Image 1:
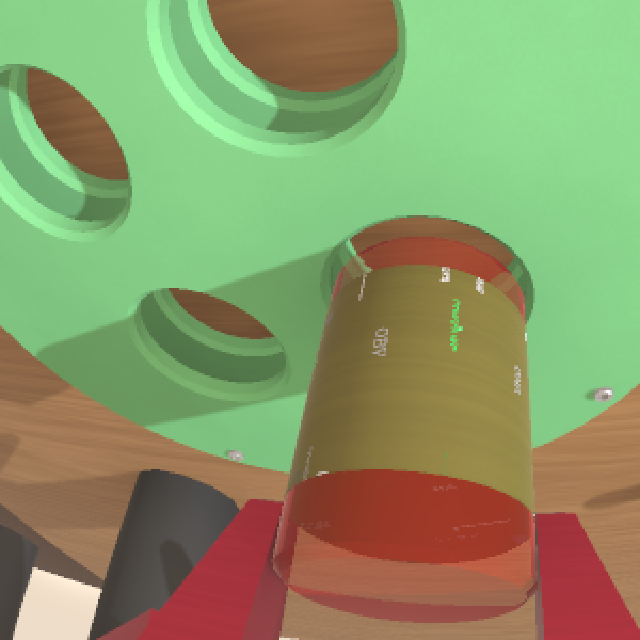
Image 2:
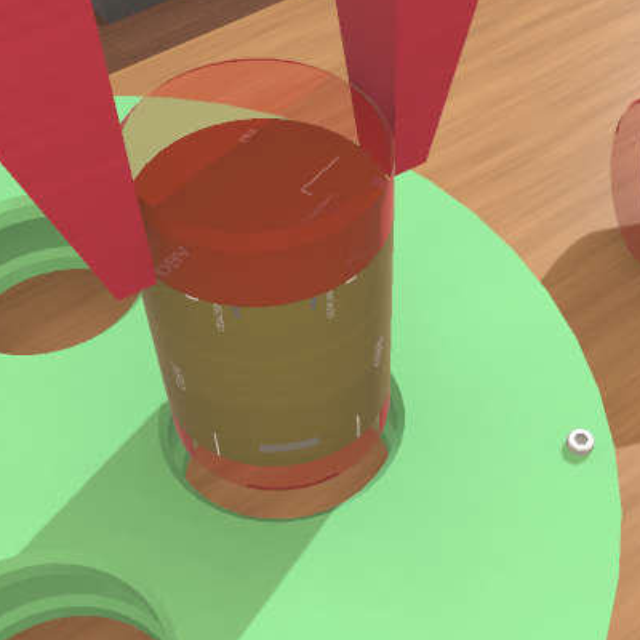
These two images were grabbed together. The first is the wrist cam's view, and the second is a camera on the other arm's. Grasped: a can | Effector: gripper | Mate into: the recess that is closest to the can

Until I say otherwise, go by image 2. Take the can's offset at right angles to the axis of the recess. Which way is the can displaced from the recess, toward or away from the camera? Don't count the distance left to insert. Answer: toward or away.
away
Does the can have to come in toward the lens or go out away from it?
in
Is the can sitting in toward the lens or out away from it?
out
